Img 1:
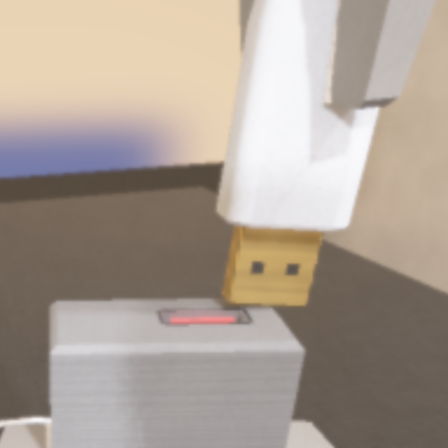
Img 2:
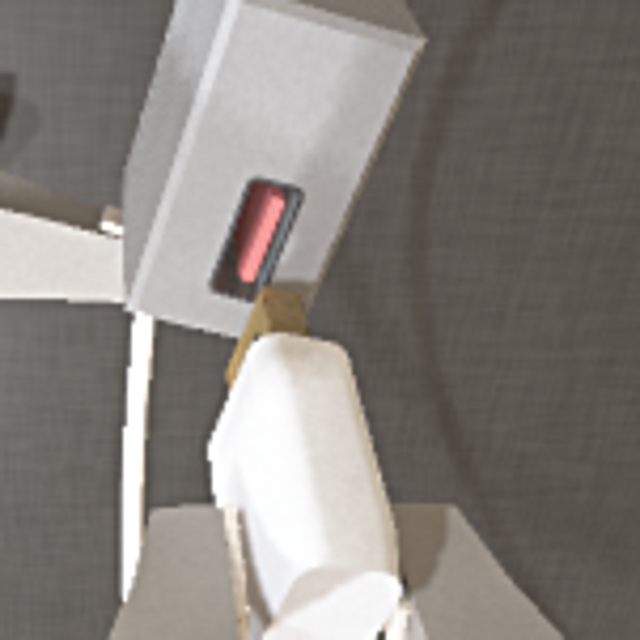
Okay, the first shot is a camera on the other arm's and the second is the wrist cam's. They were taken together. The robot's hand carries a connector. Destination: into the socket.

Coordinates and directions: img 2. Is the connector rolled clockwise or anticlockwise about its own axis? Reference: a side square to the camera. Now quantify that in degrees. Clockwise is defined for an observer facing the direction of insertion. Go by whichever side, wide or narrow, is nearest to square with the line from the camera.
clockwise, 29°
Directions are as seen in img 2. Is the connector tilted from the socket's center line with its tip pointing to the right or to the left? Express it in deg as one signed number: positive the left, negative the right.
0
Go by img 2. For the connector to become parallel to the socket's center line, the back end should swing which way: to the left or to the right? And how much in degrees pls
0°
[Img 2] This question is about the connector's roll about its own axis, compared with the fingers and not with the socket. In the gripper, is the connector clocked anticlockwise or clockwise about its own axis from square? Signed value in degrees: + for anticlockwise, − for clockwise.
-16
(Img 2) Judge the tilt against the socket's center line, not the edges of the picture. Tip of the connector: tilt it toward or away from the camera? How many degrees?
Away, 5°
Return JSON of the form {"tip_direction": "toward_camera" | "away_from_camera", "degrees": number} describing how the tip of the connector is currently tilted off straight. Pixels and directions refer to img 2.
{"tip_direction": "toward_camera", "degrees": 5}
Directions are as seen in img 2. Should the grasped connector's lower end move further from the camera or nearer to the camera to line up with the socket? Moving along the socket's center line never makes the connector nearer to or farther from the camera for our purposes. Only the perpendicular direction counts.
nearer
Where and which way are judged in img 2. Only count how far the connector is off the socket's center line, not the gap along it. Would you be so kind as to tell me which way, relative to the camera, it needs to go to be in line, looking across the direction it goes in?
Toward the camera
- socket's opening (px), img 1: (204, 316)
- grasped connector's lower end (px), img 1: (262, 301)
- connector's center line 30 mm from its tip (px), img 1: (309, 84)
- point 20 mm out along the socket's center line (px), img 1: (218, 177)
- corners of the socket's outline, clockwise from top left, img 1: (159, 311), (242, 309), (250, 322), (164, 324)
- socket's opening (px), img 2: (255, 242)
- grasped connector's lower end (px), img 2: (262, 334)
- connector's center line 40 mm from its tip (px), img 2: (317, 609)
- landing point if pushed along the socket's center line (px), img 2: (261, 330)
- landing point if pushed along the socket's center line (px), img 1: (262, 305)
